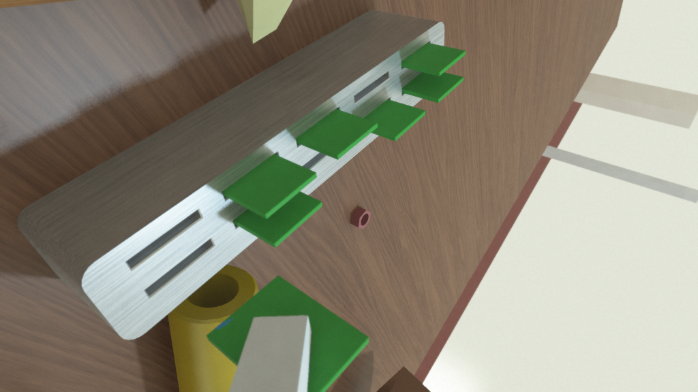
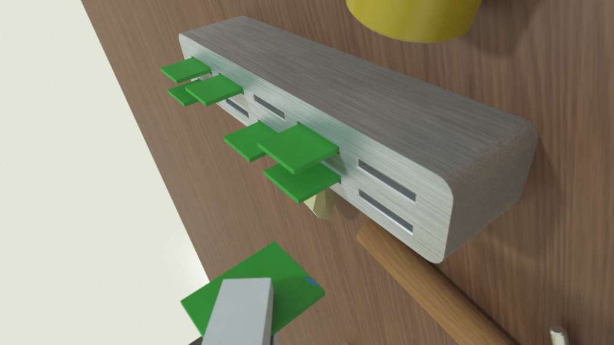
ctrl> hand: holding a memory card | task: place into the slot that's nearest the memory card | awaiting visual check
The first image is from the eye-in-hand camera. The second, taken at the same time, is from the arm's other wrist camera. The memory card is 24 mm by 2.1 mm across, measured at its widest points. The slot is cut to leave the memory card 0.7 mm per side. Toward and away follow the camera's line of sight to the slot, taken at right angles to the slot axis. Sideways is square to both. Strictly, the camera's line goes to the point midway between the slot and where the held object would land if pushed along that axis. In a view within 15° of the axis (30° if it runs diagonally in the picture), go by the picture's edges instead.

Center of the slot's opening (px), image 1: [166, 238]
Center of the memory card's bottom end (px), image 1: [244, 305]
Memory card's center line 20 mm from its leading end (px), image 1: [298, 347]
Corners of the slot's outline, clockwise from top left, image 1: [126, 261], [198, 209], [201, 217], [131, 269]
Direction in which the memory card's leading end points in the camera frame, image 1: [-0.77, -0.37, 0.53]
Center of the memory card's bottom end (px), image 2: [298, 266]
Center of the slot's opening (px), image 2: [383, 210]
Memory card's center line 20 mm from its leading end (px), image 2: [240, 306]
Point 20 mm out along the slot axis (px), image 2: [338, 239]
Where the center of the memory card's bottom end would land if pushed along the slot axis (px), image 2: [387, 208]
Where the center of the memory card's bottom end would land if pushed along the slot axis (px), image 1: [163, 247]

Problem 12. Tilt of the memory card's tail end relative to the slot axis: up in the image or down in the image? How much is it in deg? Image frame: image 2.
1.6° down

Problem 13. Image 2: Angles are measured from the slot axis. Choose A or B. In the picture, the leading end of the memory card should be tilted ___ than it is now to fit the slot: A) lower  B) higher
A

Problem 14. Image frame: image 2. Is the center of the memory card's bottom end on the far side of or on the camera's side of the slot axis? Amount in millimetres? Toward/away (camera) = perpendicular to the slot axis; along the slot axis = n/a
3.0 mm to the camera's side

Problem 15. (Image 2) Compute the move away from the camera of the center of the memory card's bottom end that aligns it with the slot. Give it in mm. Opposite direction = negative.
3.0

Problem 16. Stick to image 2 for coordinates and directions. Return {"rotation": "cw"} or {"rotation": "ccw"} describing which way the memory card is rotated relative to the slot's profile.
{"rotation": "cw"}
